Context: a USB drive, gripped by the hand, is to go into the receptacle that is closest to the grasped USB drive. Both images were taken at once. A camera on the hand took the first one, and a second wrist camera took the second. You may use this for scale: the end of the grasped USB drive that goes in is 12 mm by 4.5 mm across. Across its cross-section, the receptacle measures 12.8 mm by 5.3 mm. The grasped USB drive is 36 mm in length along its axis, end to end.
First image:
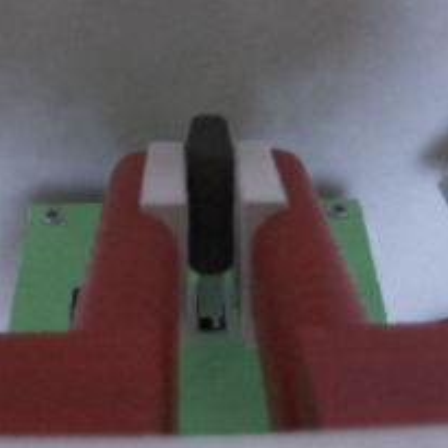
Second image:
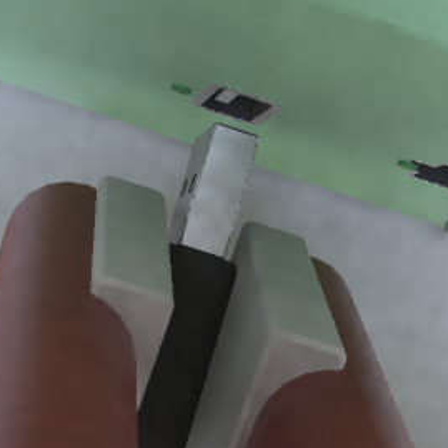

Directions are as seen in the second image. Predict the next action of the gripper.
It's lined up and straight, so push it straight in.

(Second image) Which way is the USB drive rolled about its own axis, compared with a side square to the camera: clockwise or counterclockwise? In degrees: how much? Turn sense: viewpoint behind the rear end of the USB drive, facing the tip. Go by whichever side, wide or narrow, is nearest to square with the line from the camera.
Clockwise, 7°
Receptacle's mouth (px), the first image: (210, 306)
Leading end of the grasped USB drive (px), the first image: (210, 294)
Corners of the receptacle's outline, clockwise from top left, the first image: (196, 283), (223, 282), (226, 330), (197, 331)
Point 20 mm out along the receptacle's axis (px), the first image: (210, 226)
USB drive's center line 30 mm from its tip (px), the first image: (209, 166)
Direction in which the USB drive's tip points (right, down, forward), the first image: [-0.02, 0.74, 0.67]
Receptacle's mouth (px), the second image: (235, 105)
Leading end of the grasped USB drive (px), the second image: (227, 136)
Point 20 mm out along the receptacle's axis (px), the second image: (175, 305)
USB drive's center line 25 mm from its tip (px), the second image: (153, 386)
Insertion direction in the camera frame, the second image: [0.29, -0.96, 0.01]
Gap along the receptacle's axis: 3.0 mm
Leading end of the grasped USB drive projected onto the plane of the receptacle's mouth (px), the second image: (236, 105)
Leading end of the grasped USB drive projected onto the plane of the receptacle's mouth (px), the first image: (210, 305)
